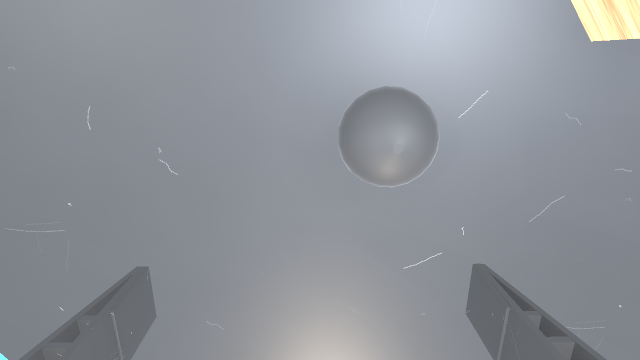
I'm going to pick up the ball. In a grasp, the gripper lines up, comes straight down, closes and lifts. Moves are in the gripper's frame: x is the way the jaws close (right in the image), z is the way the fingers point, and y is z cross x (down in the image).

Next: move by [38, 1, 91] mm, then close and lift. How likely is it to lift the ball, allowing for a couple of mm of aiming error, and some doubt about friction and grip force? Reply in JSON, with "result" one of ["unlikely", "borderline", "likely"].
{"result": "unlikely"}

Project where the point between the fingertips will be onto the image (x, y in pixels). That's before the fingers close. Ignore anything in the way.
[382, 192]
